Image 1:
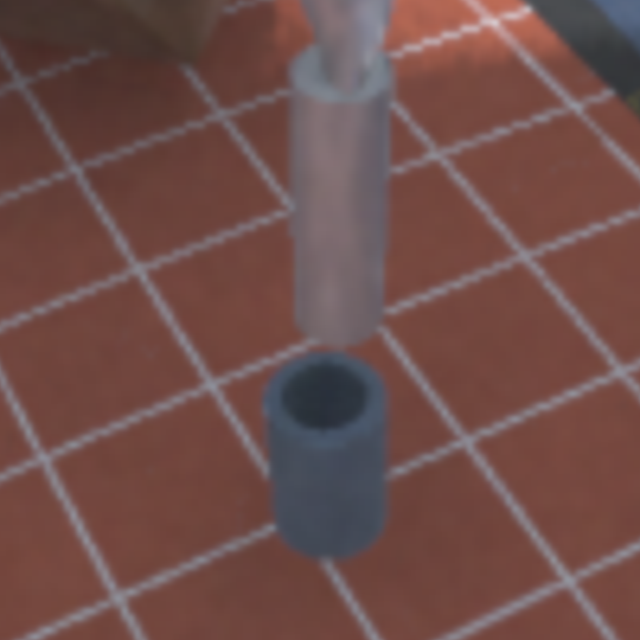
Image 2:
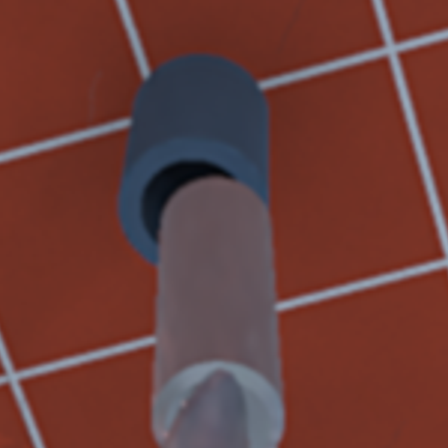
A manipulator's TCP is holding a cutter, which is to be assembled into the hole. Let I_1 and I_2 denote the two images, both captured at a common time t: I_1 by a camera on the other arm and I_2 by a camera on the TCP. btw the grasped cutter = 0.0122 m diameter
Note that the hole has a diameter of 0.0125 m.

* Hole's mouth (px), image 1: [324, 396]
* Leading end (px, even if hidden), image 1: [338, 320]
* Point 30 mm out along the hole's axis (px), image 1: [318, 247]
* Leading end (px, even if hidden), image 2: [215, 224]
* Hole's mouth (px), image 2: [193, 208]
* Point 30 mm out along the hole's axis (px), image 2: [184, 324]
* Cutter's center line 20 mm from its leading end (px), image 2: [216, 304]
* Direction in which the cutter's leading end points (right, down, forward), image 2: [-0.03, -0.44, 0.90]
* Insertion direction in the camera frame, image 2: [-0.01, -0.43, 0.90]
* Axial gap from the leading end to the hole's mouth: 11.8 mm
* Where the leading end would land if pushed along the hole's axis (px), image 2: [218, 182]
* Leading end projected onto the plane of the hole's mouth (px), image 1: [340, 375]
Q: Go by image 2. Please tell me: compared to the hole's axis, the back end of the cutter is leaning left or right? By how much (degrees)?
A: Right, 2°
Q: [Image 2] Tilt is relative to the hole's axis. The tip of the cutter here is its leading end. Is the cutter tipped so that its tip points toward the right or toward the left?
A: Its tip points toward the left.
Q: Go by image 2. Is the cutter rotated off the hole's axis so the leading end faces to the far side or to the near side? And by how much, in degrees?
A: 0°
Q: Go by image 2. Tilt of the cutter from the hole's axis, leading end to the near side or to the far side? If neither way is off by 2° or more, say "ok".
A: ok
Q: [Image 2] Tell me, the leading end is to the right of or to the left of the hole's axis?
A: Right
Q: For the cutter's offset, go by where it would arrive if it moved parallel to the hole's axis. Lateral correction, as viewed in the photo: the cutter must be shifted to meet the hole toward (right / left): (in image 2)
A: Left
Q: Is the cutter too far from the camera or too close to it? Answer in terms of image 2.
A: Too close to the camera, by 3.5 mm.
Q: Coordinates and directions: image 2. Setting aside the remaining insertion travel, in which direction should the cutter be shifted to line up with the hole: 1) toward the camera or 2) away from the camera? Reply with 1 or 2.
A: 2
